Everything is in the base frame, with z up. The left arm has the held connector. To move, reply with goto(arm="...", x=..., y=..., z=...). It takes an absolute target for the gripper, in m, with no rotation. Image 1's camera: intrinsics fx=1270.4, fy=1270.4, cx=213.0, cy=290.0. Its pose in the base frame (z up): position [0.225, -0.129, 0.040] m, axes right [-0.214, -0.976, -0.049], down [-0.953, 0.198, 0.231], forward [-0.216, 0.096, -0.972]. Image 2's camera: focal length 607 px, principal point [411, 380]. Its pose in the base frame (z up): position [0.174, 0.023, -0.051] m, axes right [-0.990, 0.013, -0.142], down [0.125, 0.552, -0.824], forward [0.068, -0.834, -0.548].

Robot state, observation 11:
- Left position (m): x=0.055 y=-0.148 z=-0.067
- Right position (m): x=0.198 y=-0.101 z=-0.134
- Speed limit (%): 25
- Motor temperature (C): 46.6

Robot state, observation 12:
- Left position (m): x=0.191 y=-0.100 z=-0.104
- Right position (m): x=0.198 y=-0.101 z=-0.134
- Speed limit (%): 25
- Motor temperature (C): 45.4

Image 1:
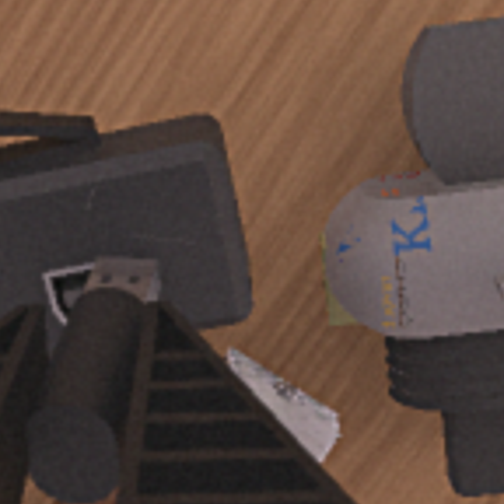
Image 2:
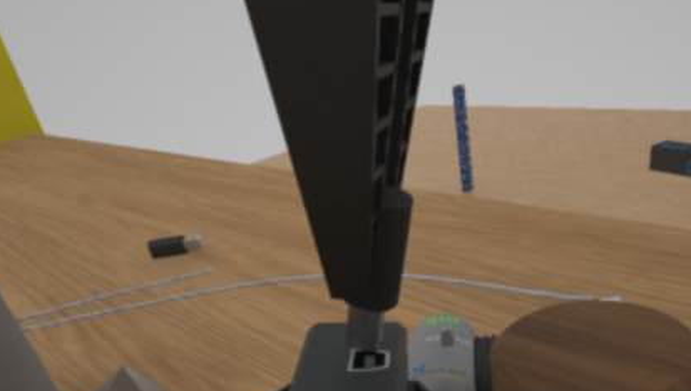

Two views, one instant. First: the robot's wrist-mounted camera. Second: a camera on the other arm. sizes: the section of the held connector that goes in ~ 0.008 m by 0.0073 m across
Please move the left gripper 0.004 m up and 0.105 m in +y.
goto(arm="left", x=0.191, y=0.005, z=-0.100)
